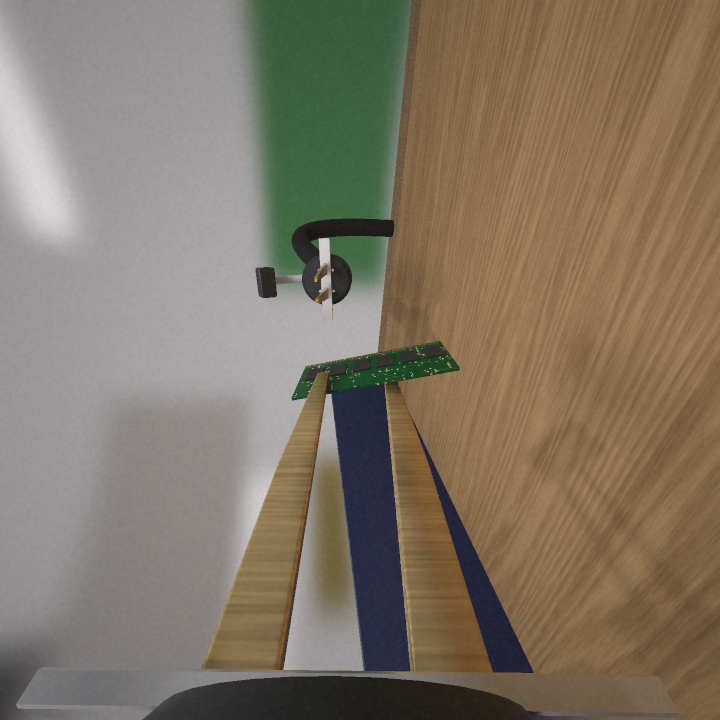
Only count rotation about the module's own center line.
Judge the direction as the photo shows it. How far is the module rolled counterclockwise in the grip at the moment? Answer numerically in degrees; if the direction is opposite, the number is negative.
+12

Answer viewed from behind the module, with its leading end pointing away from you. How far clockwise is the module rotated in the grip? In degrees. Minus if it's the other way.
-12

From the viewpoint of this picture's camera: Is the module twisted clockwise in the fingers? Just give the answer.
No
